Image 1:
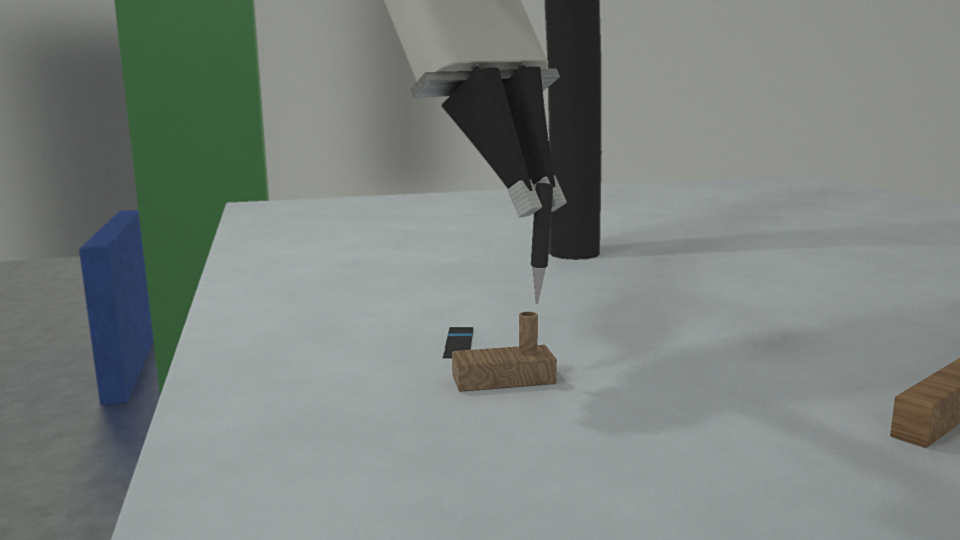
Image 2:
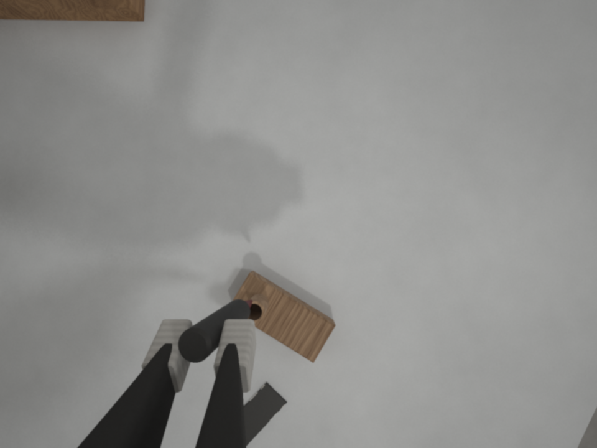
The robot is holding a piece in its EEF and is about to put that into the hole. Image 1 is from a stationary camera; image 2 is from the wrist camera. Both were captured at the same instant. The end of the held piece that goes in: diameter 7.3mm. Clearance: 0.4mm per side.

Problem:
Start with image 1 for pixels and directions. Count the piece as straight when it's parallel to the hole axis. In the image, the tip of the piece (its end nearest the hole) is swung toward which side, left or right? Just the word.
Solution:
left
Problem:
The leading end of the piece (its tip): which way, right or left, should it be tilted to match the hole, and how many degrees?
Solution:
Right, 3°
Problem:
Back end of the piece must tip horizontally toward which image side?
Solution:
Left
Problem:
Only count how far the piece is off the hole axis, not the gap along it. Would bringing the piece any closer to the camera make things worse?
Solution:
Yes
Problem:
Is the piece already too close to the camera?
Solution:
Yes
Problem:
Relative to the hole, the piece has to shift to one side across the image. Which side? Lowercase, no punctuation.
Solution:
left
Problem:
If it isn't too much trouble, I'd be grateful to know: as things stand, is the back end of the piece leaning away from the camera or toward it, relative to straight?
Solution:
Away
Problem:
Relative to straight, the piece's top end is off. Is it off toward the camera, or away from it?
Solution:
away
